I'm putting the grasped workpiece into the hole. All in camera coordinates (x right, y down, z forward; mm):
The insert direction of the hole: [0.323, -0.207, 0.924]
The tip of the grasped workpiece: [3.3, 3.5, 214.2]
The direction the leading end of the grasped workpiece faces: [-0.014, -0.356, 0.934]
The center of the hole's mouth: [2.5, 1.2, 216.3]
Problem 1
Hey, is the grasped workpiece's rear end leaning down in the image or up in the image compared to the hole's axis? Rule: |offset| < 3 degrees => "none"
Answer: Down
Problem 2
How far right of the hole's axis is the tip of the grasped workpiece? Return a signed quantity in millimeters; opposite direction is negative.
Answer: +1.5
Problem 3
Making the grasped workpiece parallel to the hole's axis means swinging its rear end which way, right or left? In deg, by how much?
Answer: Left, 19 degrees
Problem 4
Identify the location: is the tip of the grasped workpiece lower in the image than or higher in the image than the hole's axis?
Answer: Lower
